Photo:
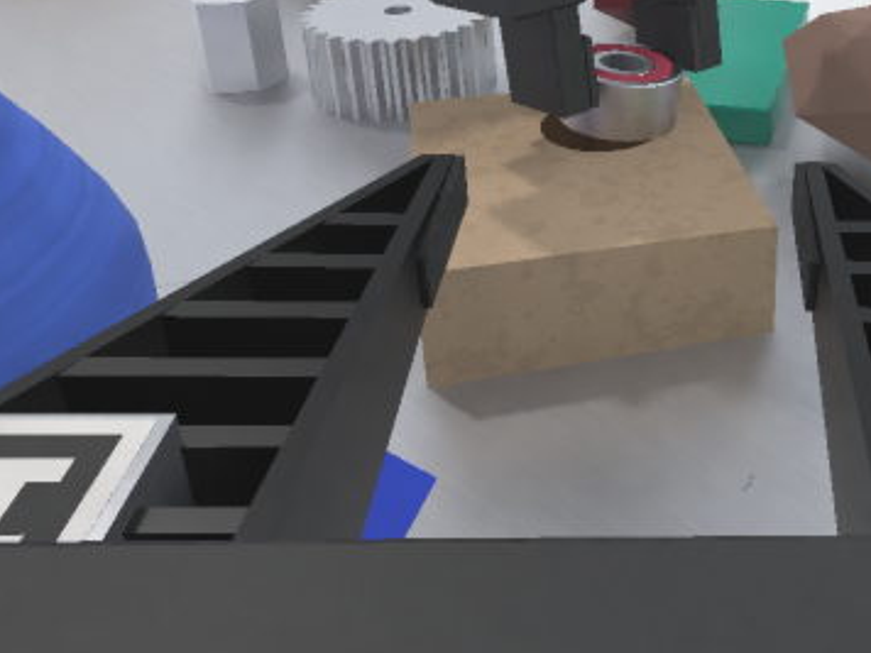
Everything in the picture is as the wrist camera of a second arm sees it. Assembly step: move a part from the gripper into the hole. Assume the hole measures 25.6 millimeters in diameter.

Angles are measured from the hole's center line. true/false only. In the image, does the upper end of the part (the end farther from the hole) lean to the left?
false

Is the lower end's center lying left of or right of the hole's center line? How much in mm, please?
Right, 3.0 mm
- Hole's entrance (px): (602, 124)
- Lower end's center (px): (617, 115)
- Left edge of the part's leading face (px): (556, 110)
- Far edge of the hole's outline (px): (602, 99)
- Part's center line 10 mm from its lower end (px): (621, 70)
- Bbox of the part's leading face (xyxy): [556, 91, 676, 141]
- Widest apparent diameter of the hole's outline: 125 px
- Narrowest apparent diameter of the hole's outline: 53 px
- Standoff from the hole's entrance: 1.8 mm
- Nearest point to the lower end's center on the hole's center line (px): (602, 116)
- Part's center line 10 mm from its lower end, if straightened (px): (615, 70)
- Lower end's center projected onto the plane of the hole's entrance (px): (617, 123)
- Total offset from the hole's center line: 3.0 mm
